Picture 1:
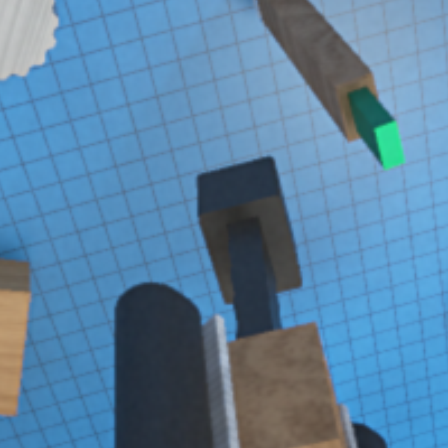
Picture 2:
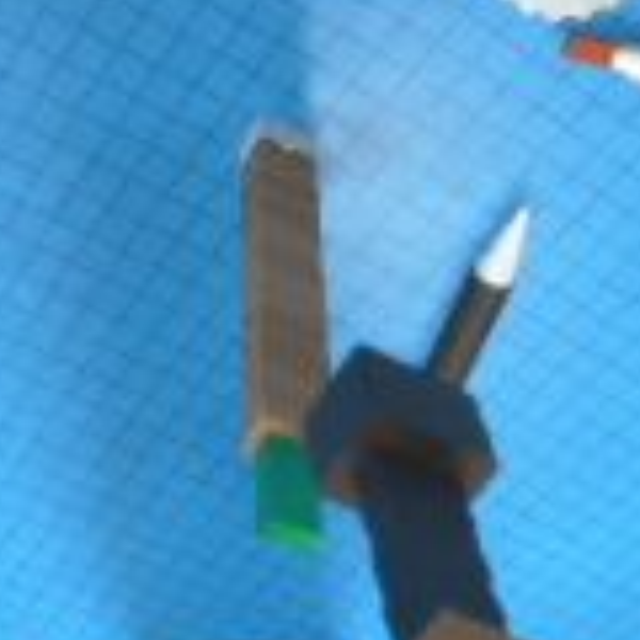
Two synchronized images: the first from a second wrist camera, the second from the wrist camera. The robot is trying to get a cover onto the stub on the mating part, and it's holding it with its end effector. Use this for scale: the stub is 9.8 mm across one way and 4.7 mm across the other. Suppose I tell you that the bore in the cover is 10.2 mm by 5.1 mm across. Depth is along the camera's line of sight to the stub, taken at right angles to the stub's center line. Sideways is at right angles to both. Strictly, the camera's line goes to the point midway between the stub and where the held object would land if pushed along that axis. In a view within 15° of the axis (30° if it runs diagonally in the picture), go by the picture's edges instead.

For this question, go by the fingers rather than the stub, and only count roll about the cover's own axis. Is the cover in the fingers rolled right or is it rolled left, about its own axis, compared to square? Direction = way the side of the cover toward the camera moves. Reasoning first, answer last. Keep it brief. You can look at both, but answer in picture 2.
Across its leading end, its midline runs from x=359, y=449 to x=419, y=368
Square in the fingers, that would run from x=387, y=453 to x=391, y=362
So it's rolled about 31° right
Answer: Right
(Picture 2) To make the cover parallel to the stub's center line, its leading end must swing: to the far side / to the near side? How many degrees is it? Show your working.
If it were straight, the cover would be seen about 42° from end-on
It's seen about 36° from end-on
Its tail end leans 42 - 36 = 6° to the near side, so its leading end points to the far side
Answer: Near side, 6 degrees
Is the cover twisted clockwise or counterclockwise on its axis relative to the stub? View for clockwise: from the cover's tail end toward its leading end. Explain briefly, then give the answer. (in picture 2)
Across its leading end, its midline runs from x=359, y=449 to x=419, y=368
Matched to the stub, that would run from x=361, y=450 to x=417, y=367
So it's rolled about 3° clockwise
Answer: Clockwise
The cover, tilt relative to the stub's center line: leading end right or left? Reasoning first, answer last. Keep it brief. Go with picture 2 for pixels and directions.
Leading end at x=389, y=409
30 mm back along its center line: x=423, y=536
If it were straight, that would be at x=405, y=557
The difference has a component of 18.0 px right
At about 7.5 px/mm, that's 18.0 / 7.5 = 2.4 mm
Its tail end leans asin(2.4 / 30) = 5° that way, so its leading end points left
Answer: Left
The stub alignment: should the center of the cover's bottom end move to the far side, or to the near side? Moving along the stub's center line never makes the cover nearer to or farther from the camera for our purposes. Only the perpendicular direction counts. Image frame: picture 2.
Far side
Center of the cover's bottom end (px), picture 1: x=246, y=209
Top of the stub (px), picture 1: x=390, y=145
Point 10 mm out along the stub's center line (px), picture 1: x=405, y=165
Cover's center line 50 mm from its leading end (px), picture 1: x=263, y=350
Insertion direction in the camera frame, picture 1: [-0.18, -0.57, 0.80]
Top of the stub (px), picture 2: x=290, y=537
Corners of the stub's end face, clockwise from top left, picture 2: x=270, y=518, x=323, y=537, x=309, y=554, x=257, y=536
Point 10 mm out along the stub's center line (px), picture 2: x=292, y=582
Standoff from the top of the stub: 2.0 mm
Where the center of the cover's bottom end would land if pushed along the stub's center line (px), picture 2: x=388, y=400
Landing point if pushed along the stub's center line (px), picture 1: x=244, y=205
